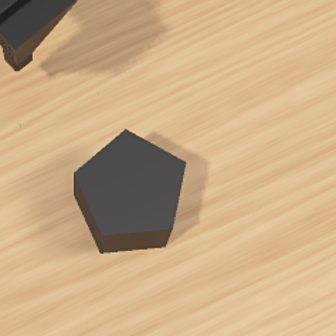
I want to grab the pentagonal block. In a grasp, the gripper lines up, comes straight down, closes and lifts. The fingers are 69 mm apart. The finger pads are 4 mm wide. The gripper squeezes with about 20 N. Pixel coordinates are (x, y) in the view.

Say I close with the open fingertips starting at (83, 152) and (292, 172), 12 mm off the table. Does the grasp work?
No.
